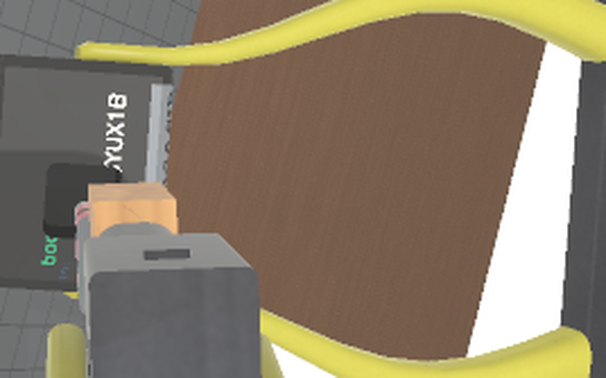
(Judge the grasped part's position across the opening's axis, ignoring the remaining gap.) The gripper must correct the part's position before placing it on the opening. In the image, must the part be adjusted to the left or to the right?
To the left
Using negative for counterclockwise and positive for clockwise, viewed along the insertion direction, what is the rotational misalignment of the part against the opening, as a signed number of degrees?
-6°
